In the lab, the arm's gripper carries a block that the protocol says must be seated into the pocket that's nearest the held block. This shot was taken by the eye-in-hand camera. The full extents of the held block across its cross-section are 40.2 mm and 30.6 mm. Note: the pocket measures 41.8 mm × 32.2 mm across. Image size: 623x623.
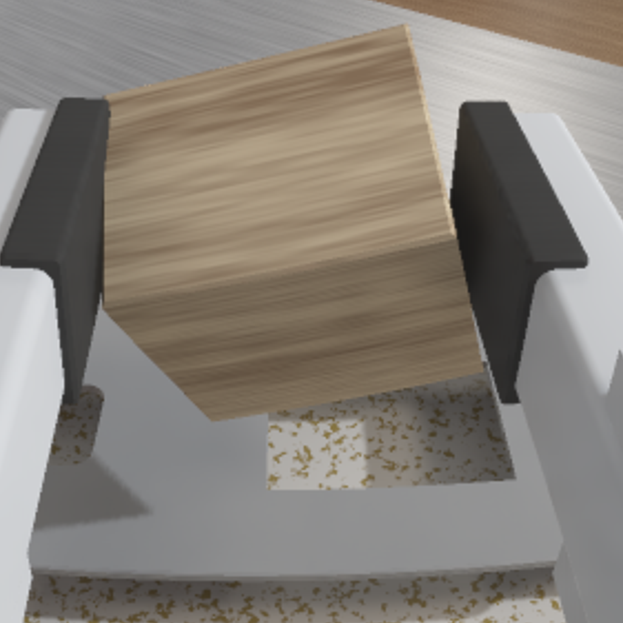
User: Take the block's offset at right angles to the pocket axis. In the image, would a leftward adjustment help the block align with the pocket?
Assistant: No
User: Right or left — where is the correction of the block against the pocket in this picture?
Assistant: Right
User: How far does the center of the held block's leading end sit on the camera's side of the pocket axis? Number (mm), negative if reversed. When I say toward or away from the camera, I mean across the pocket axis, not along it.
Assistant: 10.6
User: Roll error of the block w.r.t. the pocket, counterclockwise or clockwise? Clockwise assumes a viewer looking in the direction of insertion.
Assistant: Counterclockwise
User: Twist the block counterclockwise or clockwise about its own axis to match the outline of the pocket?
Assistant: Clockwise
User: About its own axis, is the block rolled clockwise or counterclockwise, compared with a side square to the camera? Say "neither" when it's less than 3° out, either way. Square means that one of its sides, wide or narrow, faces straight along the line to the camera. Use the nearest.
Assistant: Clockwise
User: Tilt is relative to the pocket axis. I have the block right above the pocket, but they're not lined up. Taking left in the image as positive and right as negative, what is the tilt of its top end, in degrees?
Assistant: 10°
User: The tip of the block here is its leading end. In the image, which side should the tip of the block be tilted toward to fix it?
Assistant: Left
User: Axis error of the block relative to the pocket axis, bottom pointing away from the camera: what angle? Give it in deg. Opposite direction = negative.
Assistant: 30
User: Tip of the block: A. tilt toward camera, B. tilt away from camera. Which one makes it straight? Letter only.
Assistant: A
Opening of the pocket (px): [385, 422]
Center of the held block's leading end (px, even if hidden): [334, 307]
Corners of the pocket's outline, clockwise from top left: [269, 368], [486, 360], [516, 479], [266, 490]
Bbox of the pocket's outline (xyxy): [266, 360, 516, 490]
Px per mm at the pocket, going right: 5.6
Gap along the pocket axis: 33.7 mm
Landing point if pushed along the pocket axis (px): [331, 462]
